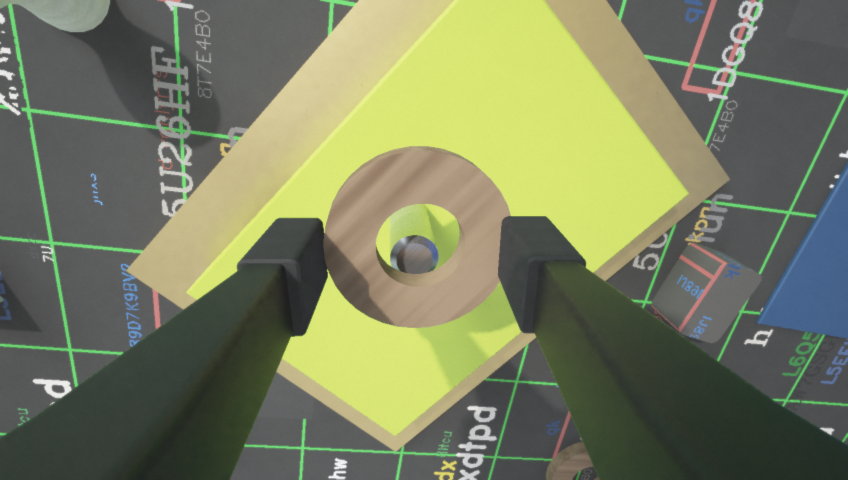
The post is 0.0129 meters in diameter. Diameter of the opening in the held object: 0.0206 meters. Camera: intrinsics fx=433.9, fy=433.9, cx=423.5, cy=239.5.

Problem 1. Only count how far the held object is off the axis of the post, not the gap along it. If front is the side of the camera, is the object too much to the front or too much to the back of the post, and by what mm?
Too much to the front, 8.5 mm.
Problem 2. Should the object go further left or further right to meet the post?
left
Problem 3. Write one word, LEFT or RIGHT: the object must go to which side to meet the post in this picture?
LEFT
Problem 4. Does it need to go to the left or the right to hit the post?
left
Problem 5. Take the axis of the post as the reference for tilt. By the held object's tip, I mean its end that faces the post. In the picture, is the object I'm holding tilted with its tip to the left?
Yes
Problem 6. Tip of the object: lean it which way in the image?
Right
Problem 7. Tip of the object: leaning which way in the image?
Left
